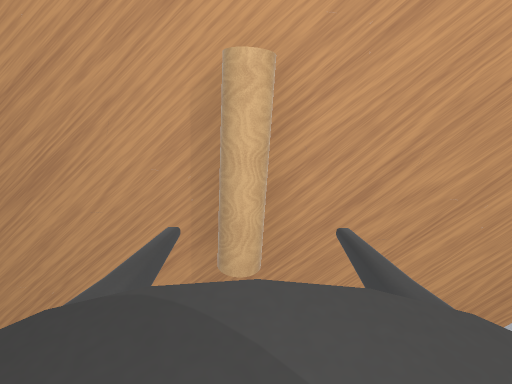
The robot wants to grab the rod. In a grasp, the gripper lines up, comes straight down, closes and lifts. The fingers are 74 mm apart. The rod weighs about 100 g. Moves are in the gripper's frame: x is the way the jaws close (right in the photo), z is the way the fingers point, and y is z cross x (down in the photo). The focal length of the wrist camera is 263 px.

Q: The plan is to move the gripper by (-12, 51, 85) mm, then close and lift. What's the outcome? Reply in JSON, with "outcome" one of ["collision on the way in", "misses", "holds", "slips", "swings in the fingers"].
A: {"outcome": "holds"}

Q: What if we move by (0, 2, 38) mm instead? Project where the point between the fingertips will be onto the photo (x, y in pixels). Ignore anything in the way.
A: (258, 209)

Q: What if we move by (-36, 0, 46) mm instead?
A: (202, 201)
